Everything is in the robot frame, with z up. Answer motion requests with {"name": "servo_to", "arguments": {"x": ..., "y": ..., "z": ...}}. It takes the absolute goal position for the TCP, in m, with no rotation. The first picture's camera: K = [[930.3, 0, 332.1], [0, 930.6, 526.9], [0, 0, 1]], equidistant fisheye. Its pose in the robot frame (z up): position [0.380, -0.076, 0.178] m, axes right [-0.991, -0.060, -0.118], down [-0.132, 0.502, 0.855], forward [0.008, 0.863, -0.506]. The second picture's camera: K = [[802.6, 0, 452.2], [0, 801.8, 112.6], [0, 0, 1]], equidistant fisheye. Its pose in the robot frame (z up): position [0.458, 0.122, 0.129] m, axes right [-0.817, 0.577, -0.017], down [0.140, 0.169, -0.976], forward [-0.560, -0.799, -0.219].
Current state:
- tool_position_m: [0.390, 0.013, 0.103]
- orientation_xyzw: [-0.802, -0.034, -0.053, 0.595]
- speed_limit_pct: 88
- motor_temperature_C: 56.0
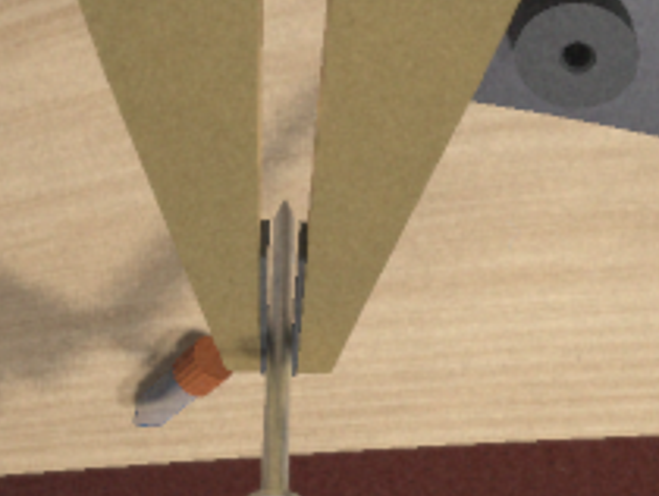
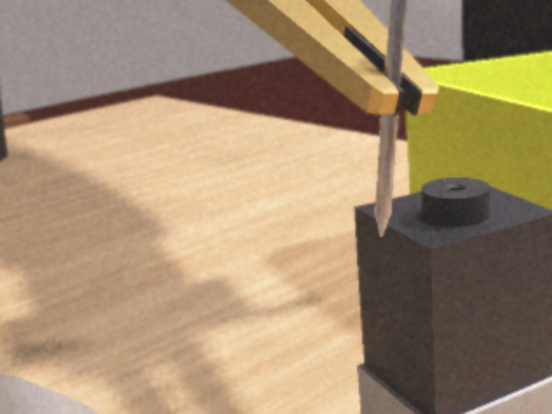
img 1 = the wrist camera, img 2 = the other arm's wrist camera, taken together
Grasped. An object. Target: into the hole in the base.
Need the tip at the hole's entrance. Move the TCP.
{"name": "servo_to", "arguments": {"x": 0.355, "y": -0.013, "z": 0.098}}
